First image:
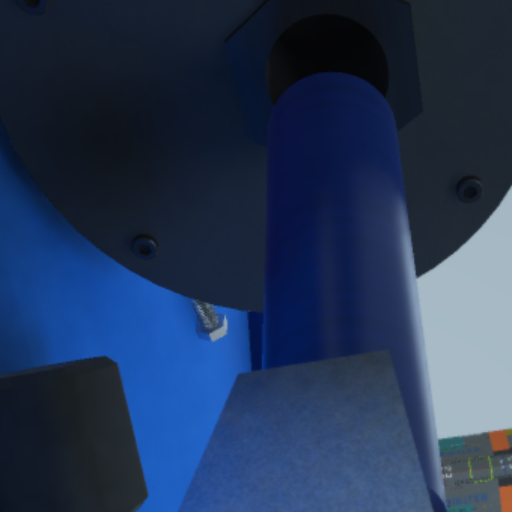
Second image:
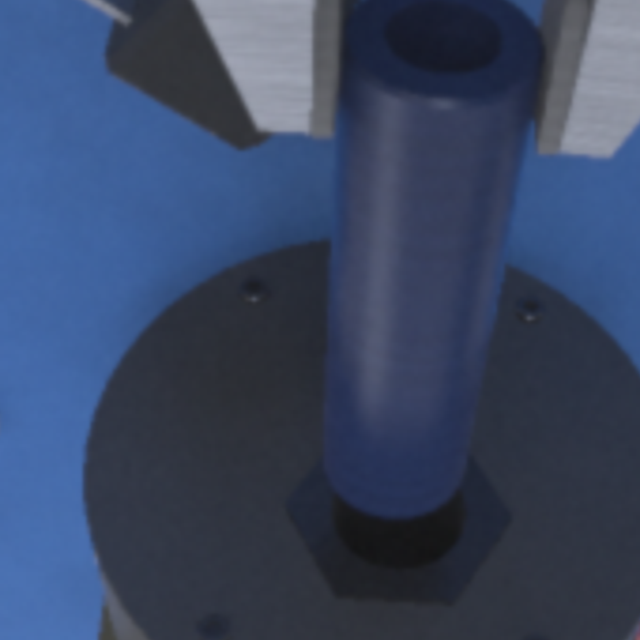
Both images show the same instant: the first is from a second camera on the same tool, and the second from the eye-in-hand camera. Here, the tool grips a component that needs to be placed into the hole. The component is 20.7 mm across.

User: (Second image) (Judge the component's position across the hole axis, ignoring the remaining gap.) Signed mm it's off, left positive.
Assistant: 2 mm
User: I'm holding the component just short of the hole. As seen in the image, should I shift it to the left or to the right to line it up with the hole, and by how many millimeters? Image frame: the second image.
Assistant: To the right, 2 mm
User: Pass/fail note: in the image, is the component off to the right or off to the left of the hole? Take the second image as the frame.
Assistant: Off to the left
